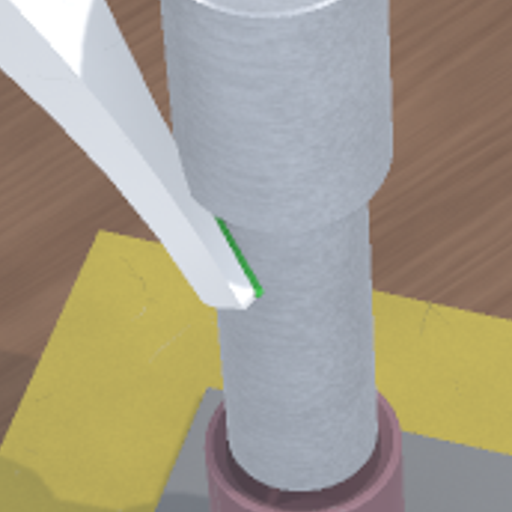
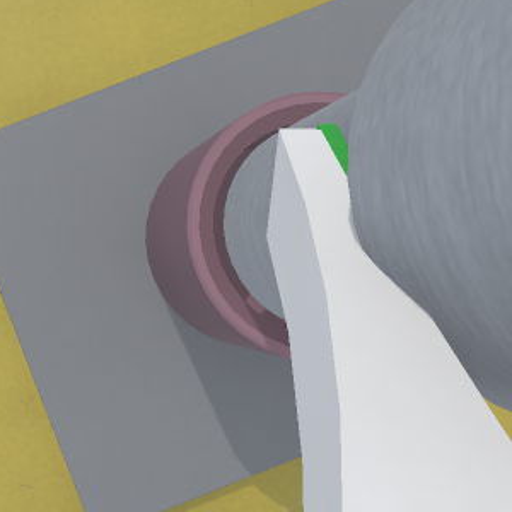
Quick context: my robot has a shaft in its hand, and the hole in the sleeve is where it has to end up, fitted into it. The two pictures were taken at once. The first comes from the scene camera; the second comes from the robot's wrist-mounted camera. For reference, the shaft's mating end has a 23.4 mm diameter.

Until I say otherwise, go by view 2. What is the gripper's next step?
It's lined up and straight, so slide it straight in.

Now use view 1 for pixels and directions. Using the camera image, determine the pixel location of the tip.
(302, 431)

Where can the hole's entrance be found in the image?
(303, 440)

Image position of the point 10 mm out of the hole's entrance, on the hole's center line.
(300, 401)

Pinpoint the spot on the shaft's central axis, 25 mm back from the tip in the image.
(296, 329)

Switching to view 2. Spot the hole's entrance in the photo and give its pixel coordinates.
(324, 225)

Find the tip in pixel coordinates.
(328, 225)

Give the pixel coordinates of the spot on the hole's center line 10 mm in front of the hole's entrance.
(348, 221)

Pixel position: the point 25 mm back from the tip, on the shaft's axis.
(398, 212)

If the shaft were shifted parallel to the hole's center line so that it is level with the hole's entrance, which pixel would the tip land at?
(323, 226)

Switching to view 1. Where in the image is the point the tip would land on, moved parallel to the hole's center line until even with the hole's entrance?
(303, 440)

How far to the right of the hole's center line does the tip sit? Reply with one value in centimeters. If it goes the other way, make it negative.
0.00

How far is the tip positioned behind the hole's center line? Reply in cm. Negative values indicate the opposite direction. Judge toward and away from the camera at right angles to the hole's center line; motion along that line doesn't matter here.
0.01
